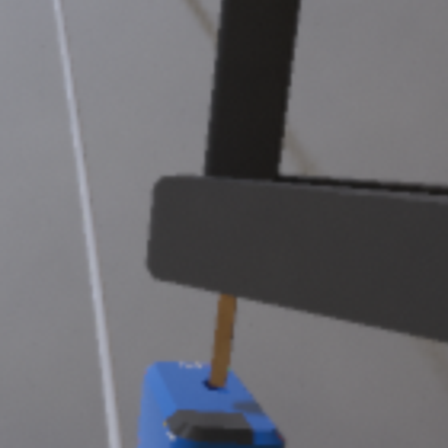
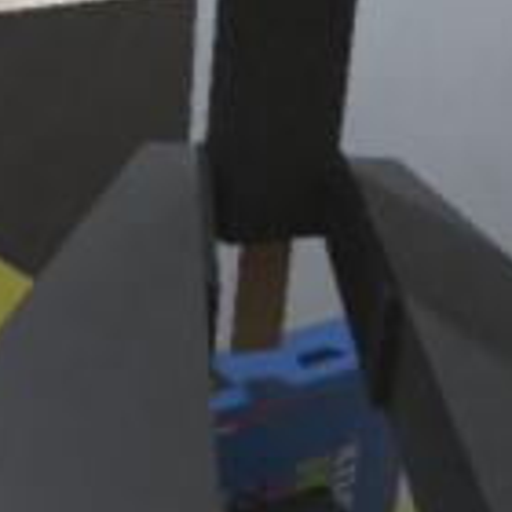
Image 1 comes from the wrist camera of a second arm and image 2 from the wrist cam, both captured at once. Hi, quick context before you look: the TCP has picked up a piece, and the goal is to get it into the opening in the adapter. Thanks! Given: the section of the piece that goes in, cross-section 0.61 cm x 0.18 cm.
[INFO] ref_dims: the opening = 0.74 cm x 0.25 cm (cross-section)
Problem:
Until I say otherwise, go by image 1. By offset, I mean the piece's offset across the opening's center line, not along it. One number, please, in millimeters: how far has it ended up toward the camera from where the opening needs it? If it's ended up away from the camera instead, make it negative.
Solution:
+8.7 mm
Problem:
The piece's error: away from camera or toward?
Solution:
Toward the camera.
